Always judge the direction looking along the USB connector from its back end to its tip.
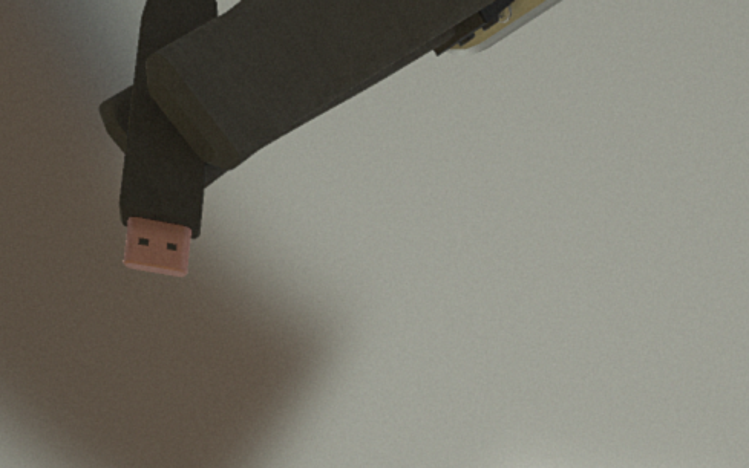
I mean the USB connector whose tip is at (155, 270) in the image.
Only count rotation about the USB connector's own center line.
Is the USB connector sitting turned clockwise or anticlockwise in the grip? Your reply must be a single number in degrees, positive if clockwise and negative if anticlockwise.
26
